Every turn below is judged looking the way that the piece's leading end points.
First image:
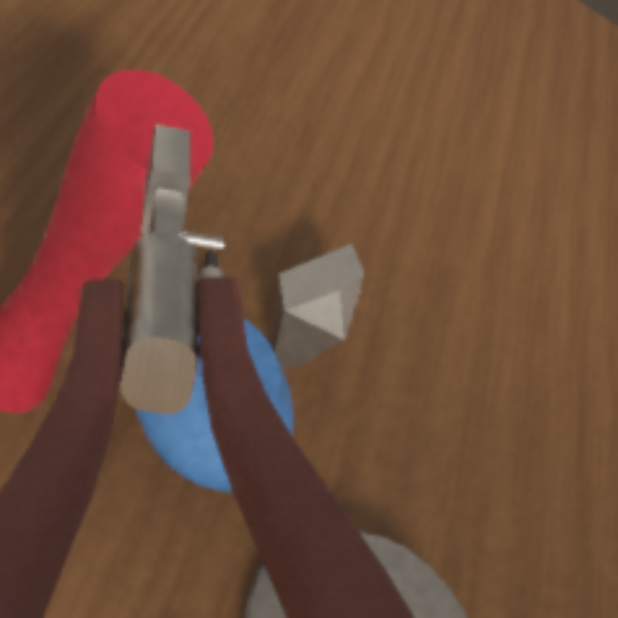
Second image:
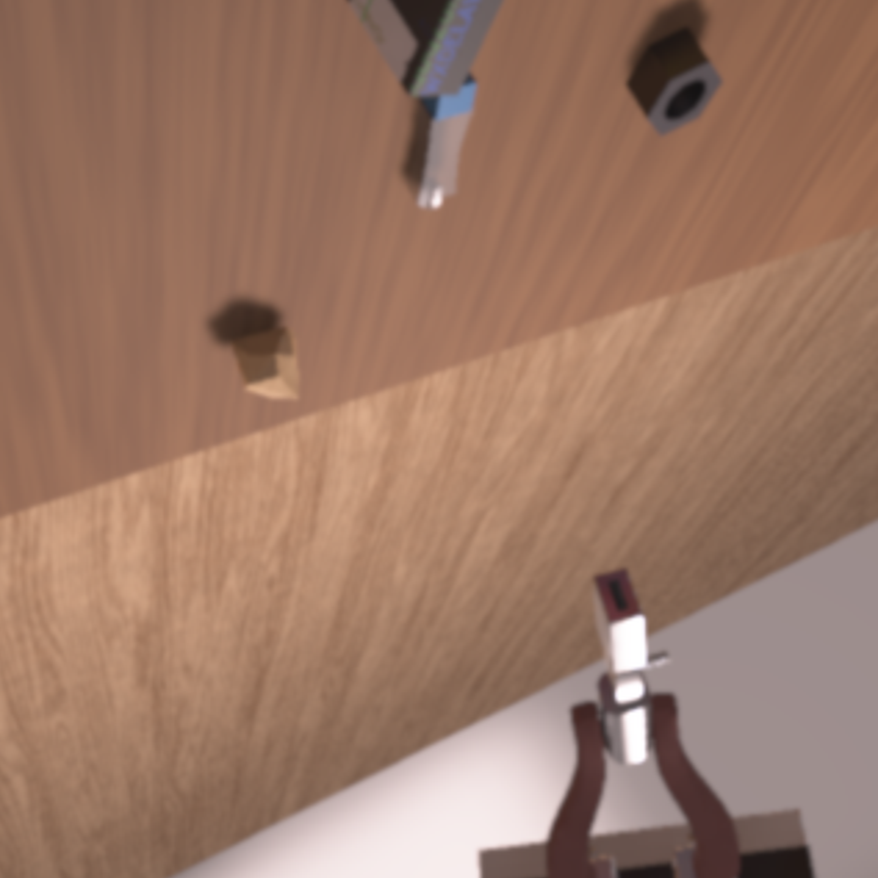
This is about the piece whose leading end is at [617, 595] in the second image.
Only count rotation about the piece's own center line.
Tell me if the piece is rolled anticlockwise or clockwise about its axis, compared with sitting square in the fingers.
clockwise
